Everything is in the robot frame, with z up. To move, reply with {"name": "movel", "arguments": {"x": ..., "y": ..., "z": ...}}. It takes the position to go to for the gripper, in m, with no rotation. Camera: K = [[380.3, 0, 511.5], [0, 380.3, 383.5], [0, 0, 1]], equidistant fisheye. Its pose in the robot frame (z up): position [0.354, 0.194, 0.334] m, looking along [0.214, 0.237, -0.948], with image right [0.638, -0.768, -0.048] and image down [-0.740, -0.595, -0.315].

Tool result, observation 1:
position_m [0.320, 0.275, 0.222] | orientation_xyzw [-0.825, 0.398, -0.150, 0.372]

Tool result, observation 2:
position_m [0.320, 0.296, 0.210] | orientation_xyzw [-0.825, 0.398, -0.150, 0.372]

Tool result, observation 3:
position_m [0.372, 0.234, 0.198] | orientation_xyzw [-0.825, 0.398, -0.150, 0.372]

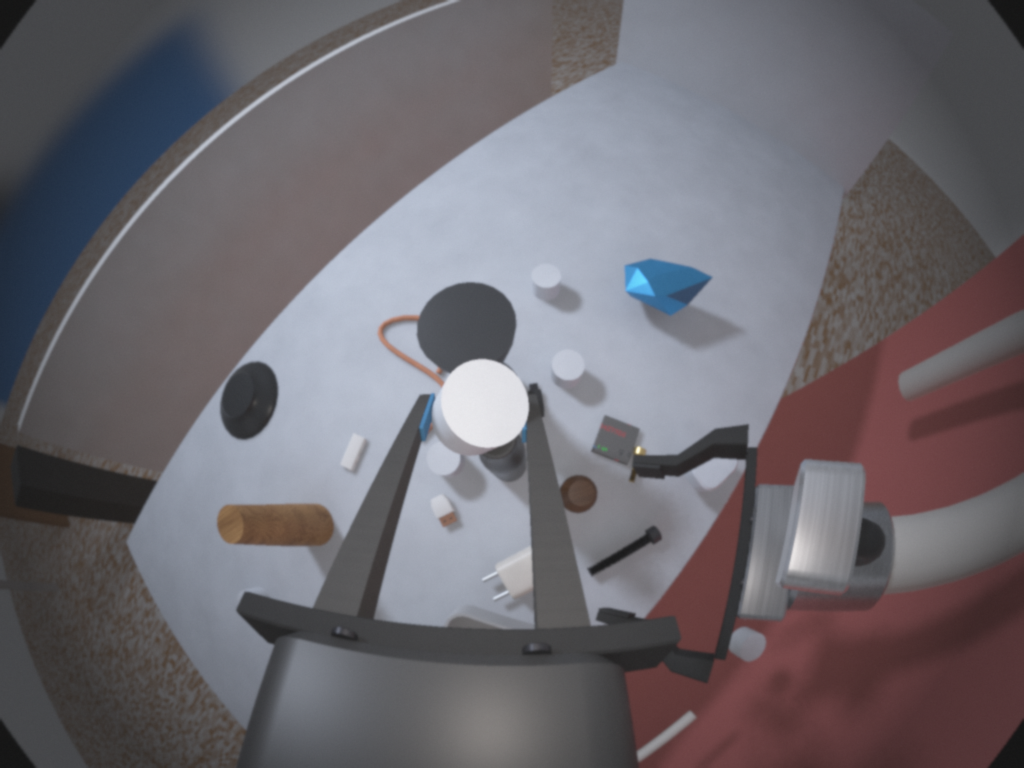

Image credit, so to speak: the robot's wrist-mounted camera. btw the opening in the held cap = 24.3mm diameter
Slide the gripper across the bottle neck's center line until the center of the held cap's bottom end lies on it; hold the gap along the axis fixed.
{"name": "movel", "arguments": {"x": 0.378, "y": 0.234, "z": 0.198}}

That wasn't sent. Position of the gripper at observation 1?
[0.320, 0.275, 0.222]

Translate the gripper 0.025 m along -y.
{"name": "movel", "arguments": {"x": 0.372, "y": 0.209, "z": 0.198}}
